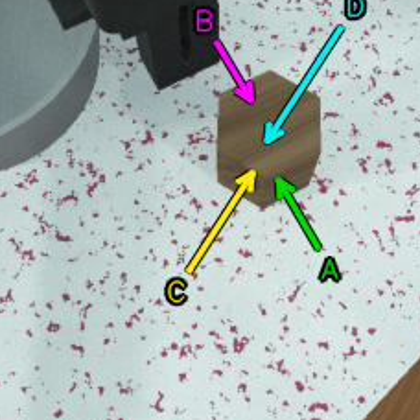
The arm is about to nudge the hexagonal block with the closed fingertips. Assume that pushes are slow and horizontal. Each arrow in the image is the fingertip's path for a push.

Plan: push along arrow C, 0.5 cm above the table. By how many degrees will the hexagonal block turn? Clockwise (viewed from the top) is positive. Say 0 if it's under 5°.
0
